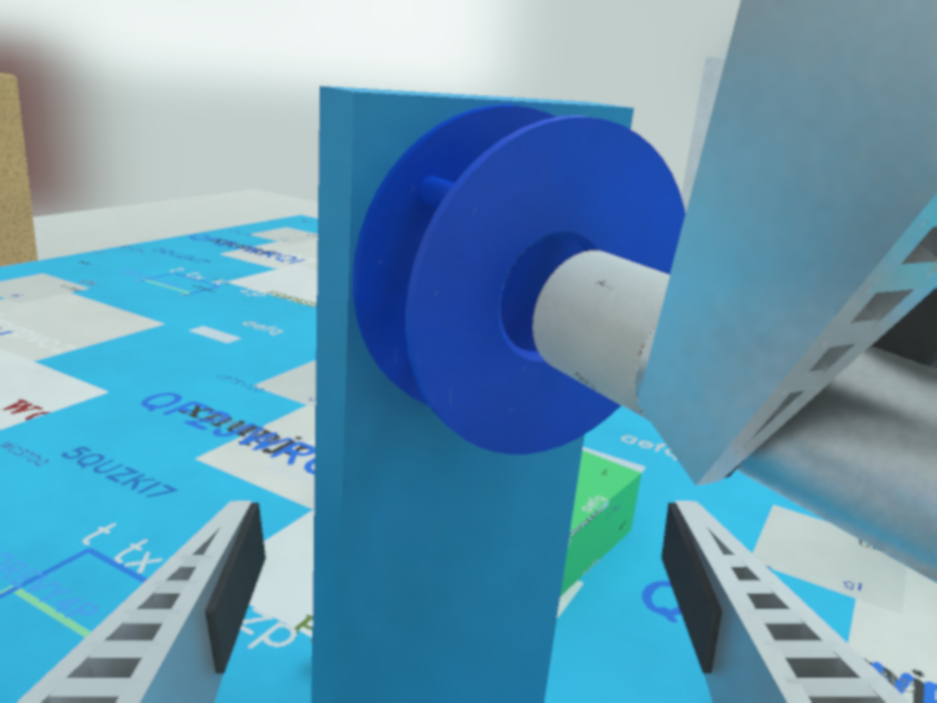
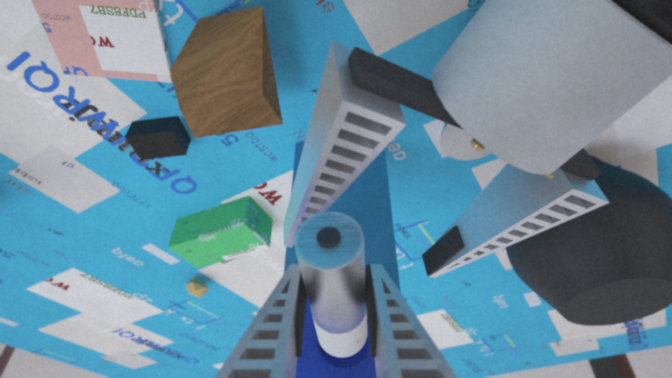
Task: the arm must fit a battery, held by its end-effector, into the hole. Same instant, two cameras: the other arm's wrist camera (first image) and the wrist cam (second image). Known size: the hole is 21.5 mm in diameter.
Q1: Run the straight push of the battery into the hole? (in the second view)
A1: Yes. It's lined up and straight, so guide it straight in.
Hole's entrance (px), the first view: (554, 297)
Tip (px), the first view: (581, 311)
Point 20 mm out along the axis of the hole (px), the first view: (633, 333)
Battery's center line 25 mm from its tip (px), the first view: (693, 362)
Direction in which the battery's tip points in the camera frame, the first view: [-0.53, -0.34, 0.78]
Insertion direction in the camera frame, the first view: [-0.53, -0.34, 0.78]
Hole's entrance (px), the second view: (343, 339)
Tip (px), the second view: (342, 332)
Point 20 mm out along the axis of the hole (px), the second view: (340, 320)
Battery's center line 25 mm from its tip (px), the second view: (338, 306)
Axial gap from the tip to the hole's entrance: 7.6 mm
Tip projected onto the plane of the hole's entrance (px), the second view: (343, 339)
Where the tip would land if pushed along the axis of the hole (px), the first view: (554, 298)
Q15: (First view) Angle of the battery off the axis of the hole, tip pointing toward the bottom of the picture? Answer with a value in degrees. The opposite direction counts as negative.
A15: 0.0
